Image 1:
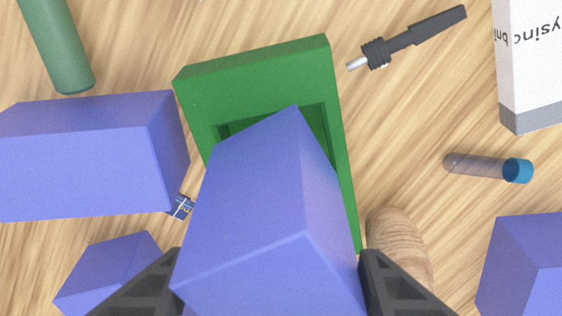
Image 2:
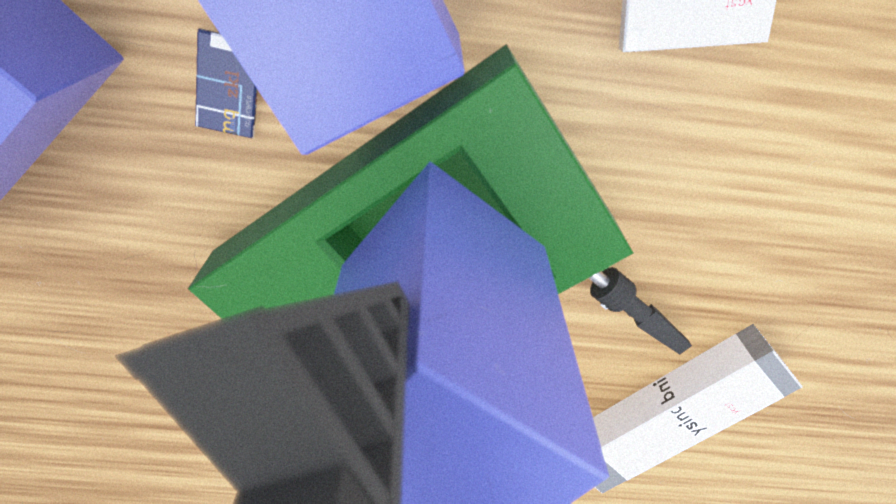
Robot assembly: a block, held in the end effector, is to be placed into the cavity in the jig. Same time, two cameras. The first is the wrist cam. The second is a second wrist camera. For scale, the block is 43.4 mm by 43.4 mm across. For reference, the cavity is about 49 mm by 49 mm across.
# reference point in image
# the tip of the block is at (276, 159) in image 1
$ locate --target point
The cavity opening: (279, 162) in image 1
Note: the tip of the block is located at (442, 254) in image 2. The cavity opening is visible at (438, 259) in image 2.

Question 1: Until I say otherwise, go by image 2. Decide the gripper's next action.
Roll the block 16.2° clockwise, as seen from its rear end. Move the block 2.1 mm to the far side. Then guide it straight in.

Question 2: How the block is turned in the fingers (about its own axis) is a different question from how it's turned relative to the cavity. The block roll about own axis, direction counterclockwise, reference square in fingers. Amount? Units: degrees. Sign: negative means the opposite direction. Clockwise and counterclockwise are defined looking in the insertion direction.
30.4
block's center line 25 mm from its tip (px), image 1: (276, 190)
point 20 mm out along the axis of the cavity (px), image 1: (279, 186)
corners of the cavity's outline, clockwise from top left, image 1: (215, 128), (320, 106), (337, 193), (245, 210)
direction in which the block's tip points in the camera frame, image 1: [0.00, -0.52, 0.86]
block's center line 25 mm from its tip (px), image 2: (441, 303)
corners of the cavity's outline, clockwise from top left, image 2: (323, 243), (459, 153), (548, 276), (420, 346)
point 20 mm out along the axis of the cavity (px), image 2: (437, 297)
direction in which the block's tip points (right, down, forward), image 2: [0.00, -0.52, 0.86]
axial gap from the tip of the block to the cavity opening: 0.4 mm
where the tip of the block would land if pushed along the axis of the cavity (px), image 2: (442, 254)
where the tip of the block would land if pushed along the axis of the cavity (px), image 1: (276, 159)

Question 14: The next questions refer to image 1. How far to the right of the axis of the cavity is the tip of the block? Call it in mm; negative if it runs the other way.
-1.5

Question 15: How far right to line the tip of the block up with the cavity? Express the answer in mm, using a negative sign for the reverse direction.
1.5
